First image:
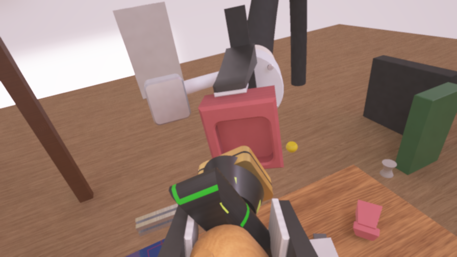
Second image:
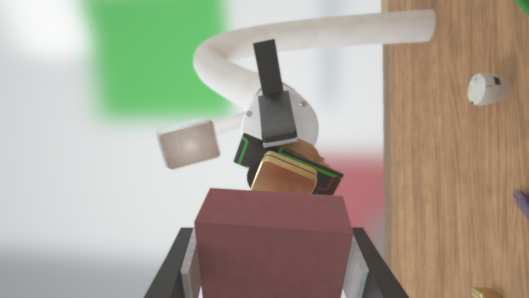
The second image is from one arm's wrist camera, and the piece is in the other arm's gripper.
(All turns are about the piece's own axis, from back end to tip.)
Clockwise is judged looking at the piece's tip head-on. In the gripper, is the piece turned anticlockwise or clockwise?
Clockwise
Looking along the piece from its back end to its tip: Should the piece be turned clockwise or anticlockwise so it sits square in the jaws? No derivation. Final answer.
Clockwise
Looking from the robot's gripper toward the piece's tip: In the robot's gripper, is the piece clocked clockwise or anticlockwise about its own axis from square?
Anticlockwise
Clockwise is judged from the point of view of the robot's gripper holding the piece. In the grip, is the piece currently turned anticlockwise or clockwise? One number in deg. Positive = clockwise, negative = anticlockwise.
-32
